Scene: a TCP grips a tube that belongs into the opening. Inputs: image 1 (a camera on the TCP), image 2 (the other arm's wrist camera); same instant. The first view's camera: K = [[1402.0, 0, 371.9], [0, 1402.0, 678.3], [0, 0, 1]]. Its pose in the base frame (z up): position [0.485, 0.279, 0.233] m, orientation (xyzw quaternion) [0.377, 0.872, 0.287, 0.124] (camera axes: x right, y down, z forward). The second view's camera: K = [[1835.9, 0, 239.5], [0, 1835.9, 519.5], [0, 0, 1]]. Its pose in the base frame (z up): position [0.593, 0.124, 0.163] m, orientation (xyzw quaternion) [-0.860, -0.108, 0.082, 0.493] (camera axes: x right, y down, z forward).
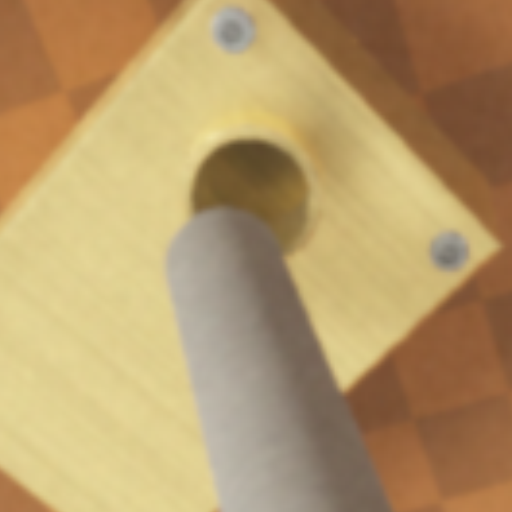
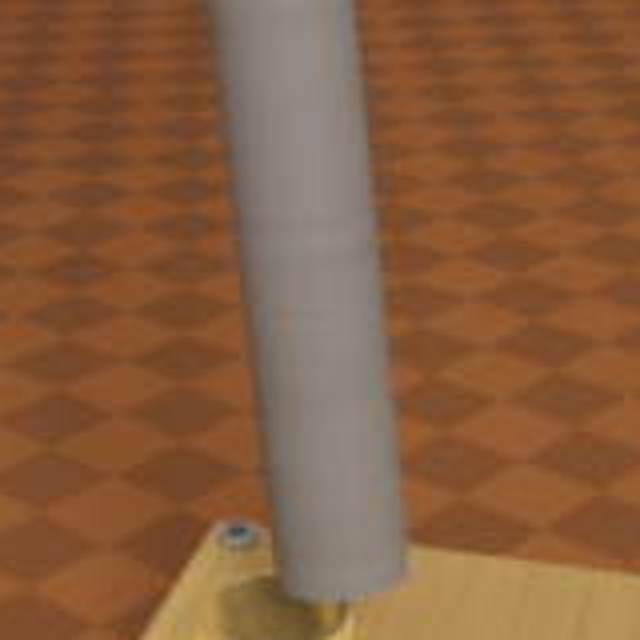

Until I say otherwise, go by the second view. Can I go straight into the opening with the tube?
No. Tilt the tube's back end 5 degrees right and 10 degrees towards the camera, pivoting on its leading end. Shift the tube 8.7 mm left. Then guide it straight in.
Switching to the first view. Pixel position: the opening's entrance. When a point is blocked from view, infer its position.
(251, 199)
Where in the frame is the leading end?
(224, 267)
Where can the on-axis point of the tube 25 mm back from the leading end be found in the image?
(248, 339)
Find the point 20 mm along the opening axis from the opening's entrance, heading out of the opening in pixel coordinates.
(240, 250)
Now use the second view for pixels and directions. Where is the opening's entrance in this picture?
(273, 610)
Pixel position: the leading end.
(342, 576)
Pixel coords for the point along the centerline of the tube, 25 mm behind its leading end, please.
(321, 380)
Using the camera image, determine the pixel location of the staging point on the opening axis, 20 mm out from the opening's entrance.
(268, 468)
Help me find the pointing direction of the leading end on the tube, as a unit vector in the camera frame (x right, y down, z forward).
[0.12, 0.93, 0.33]
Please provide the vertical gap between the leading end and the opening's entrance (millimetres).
4.5
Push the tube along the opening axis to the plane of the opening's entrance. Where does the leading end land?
(343, 606)
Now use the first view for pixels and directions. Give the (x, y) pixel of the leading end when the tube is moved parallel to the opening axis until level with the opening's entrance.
(227, 255)
